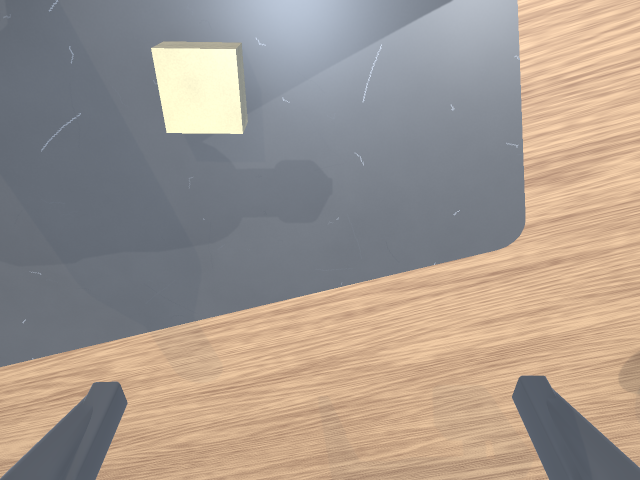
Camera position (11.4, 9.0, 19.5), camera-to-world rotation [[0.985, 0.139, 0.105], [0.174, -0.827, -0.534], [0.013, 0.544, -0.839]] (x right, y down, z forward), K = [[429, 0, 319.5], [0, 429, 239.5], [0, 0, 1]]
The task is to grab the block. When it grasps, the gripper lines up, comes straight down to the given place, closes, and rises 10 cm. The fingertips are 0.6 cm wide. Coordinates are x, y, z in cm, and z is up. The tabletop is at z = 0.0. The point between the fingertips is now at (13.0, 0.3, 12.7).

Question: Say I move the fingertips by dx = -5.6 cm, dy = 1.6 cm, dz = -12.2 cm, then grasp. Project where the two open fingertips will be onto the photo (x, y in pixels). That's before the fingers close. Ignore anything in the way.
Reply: (94, 128) and (307, 126)

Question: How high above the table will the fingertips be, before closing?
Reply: 0.4 cm

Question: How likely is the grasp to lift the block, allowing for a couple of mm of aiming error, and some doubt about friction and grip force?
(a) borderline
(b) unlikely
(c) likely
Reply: a

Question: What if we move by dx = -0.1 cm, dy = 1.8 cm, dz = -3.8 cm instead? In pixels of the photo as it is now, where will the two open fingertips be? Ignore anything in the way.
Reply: (165, 244) and (488, 240)

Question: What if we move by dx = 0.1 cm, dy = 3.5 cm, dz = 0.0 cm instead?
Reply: (116, 280) and (590, 273)
